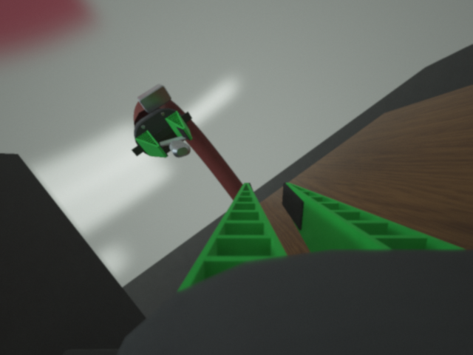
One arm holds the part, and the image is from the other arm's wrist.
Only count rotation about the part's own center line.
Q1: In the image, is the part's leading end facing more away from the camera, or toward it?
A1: toward
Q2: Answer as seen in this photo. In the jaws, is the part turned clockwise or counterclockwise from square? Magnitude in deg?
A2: clockwise, 18°
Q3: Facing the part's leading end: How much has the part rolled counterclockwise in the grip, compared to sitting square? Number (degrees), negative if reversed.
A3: -18
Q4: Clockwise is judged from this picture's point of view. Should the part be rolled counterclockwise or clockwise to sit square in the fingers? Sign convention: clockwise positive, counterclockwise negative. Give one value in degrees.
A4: -18
